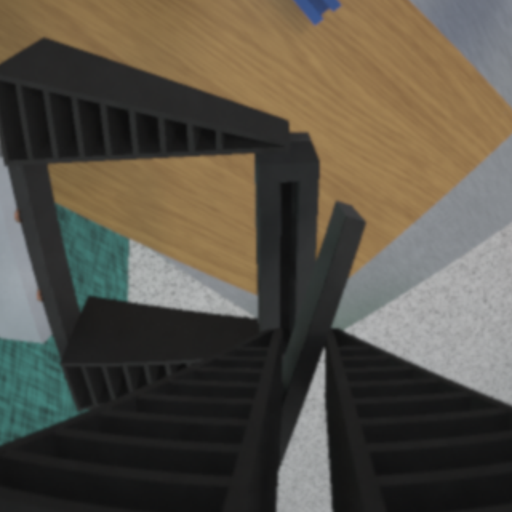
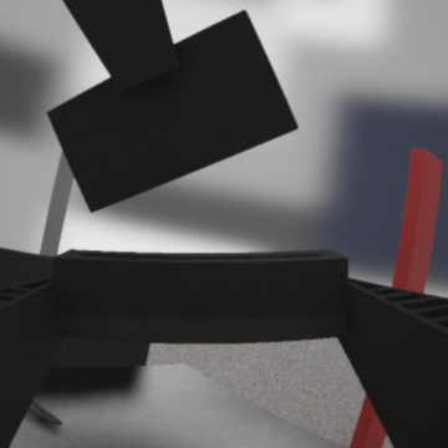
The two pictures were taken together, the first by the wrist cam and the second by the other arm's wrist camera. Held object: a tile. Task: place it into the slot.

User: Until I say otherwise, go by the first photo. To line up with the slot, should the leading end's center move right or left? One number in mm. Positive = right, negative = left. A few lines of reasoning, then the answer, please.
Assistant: Leading end at (305, 319), slot at (288, 279)
Gap along the axis ≈ 23.9 mm
Pushed straight in, it lands at (294, 269)
Its miss has a component of 8.0 px right
Scale that way ≈ 3.18 px/mm
Offset = 8.0 / 3.18 = 2.5 mm
Answer: -2.5
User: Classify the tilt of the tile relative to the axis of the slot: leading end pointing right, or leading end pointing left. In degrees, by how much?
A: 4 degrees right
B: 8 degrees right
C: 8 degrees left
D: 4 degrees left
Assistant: A
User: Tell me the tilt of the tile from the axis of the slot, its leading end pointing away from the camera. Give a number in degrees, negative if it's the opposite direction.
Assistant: 25
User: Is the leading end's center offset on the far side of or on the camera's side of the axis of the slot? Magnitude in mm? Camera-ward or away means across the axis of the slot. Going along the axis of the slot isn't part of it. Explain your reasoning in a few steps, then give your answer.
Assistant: The first photo: leading end at (305, 319), slot at (288, 279)
The second photo: leading end at (187, 174), slot at (200, 257)
Let g be the gap along the axis, d the offset away from the first photo's camera, and s the offset to the right in the first photo
s ≈ 2.5 mm
In the first photo it looks 12.1 mm out along the axis: 0.62 g + 0.78 d - 0.01 s = 12.1
In the second photo it looks 23.9 mm out along the axis: 0.99 g + 0.03 d + 0.16 s = 23.9
Solving: g = 23.8 mm, d = -3.4 mm
Answer: 3.4 mm to the camera's side
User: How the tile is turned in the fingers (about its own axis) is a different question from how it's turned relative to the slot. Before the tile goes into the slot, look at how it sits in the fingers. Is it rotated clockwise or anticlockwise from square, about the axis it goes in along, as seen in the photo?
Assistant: It's rotated clockwise from square.
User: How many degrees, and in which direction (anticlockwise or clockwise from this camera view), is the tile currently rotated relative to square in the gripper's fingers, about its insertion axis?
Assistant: 18°, clockwise
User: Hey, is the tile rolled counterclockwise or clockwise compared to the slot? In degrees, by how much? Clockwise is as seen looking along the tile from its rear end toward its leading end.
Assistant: 18 degrees clockwise
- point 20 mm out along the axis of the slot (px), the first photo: (296, 321)
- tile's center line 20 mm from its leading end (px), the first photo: (305, 344)
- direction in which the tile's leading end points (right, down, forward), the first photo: [0.00, 0.01, 1.00]
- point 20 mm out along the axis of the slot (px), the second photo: (200, 187)
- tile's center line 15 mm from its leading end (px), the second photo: (165, 126)
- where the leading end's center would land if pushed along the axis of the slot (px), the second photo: (187, 256)
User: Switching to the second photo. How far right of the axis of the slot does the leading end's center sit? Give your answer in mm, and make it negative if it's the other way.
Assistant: -3.9
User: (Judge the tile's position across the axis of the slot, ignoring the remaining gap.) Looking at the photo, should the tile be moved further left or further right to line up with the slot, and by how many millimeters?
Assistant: Further right, 3.9 mm
